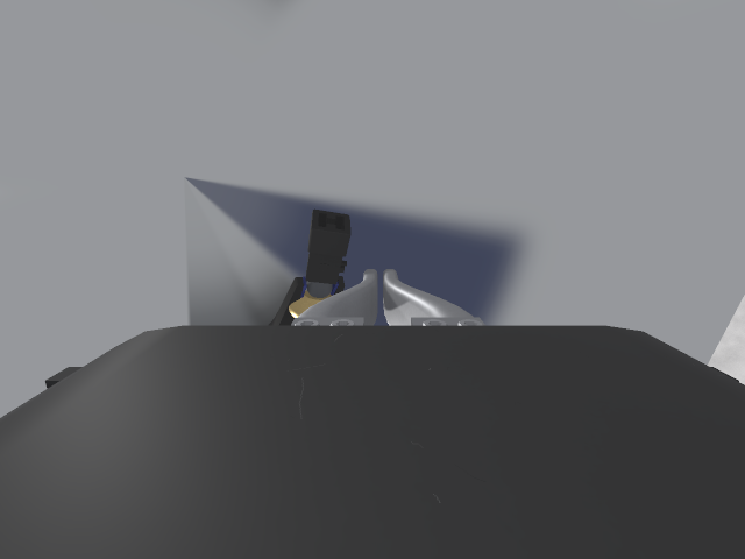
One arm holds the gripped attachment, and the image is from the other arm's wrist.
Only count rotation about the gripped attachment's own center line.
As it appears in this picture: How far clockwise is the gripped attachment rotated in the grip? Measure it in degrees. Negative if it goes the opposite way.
13

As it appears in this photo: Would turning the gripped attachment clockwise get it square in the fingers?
No
